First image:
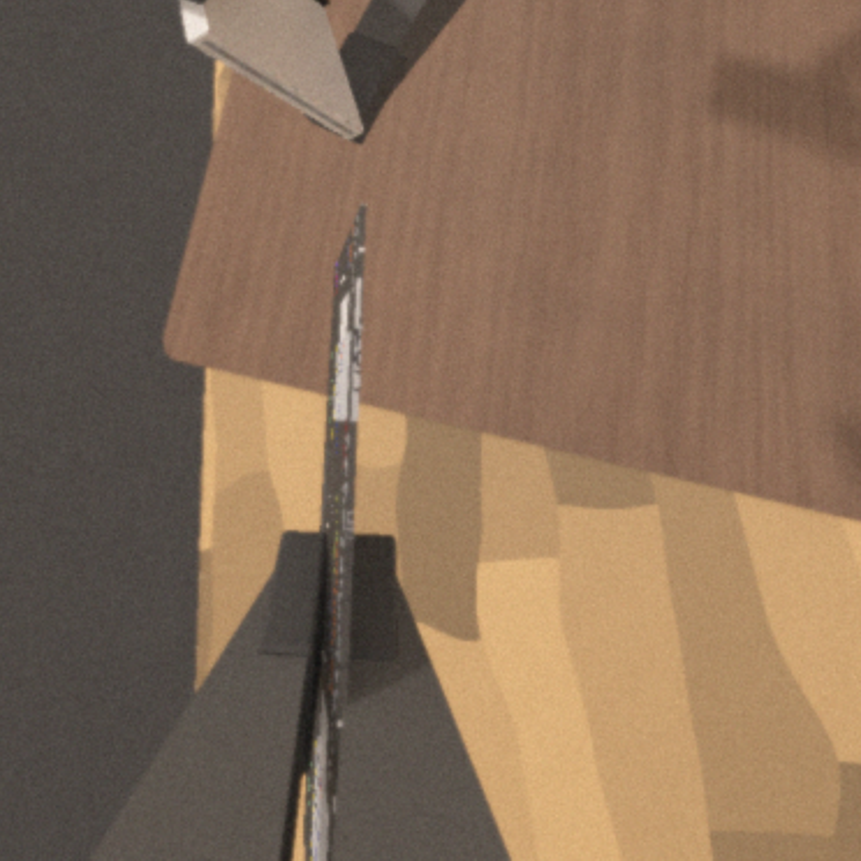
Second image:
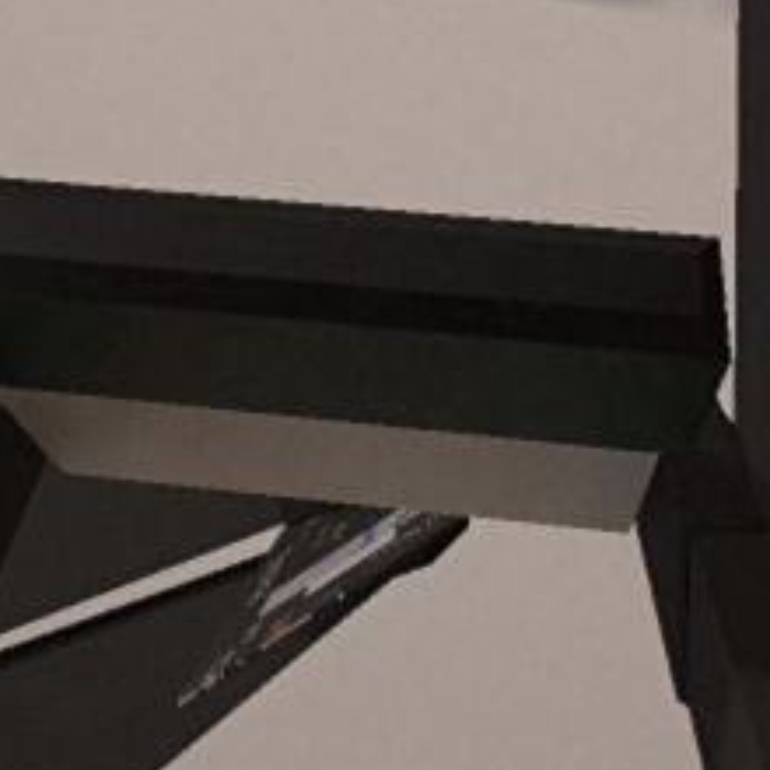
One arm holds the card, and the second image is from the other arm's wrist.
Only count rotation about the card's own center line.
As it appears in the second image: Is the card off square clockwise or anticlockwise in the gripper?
Anticlockwise
